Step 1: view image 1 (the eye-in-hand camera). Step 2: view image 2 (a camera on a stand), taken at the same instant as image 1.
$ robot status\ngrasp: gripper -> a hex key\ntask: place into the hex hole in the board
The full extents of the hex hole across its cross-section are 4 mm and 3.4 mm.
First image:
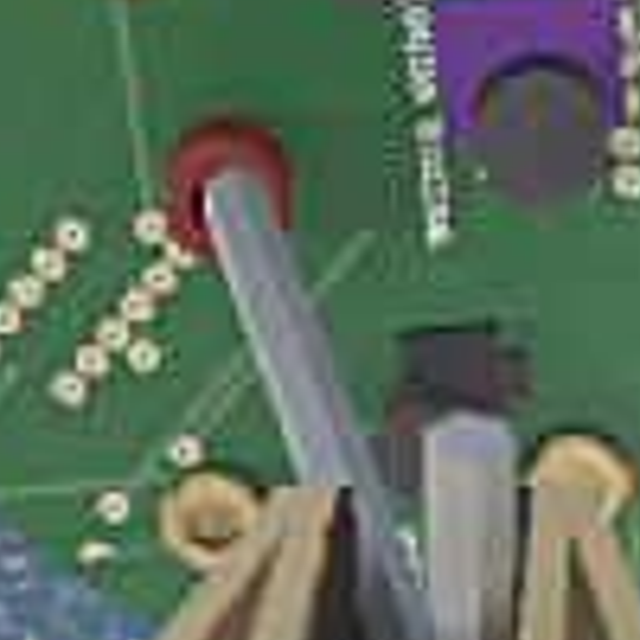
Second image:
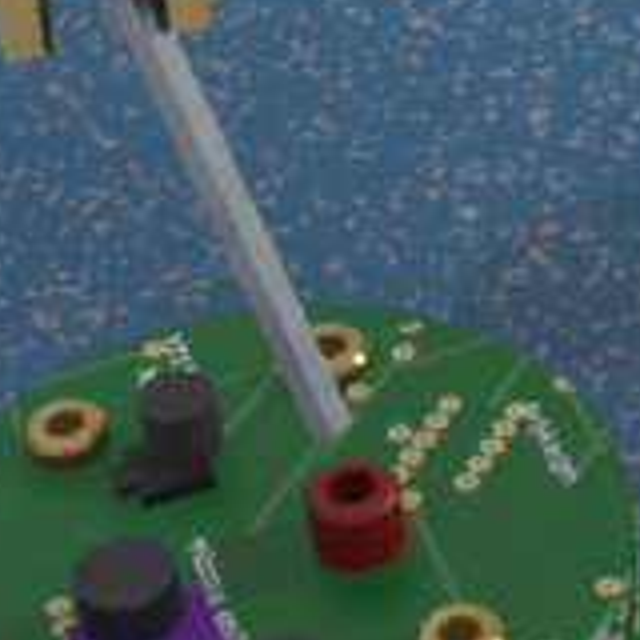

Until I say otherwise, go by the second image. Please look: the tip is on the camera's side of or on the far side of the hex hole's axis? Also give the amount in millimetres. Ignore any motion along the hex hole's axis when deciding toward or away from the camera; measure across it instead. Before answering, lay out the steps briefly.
The second image: tip at (332, 428), hex hole at (351, 487)
The first image: tip at (231, 193), hex hole at (224, 203)
Let g be the gap along the axis, d the offset away from the second image's camera, and s the offset to the right in the second image
s ≈ -0.6 mm
In the second image it looks 4.1 mm out along the axis: 0.75 g + 0.67 d = 4.1
In the first image it looks -0.6 mm out along the axis: 0.29 g + 0.95 d + 0.1 s = -0.6
Solving: g = 8.2 mm, d = -3.1 mm
Final answer: Camera's side, 3.1 mm

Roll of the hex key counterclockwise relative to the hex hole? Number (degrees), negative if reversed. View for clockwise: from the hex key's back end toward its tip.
-5

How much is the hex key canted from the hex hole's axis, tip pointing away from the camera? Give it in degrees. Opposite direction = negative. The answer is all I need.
-12

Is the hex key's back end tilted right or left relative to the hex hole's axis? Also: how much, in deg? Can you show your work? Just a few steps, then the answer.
Tip at (332, 428)
30 mm back along its center line: (157, 52)
If it were straight, that would be at (269, 68)
The difference has a component of 108.9 px left
At about 15.94 px/mm, that's 108.9 / 15.94 = 6.8 mm
Its back end leans asin(6.8 / 30) = 13° that way, so its tip points right
Final answer: Left, 13 degrees
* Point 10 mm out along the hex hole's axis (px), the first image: (215, 263)
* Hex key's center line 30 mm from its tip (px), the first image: (361, 537)
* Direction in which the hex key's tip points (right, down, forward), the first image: [-0.28, -0.59, 0.76]
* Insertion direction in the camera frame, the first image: [-0.07, -0.42, 0.91]
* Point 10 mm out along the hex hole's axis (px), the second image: (332, 378)
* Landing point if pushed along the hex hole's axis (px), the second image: (347, 518)
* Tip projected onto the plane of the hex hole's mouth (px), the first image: (238, 146)
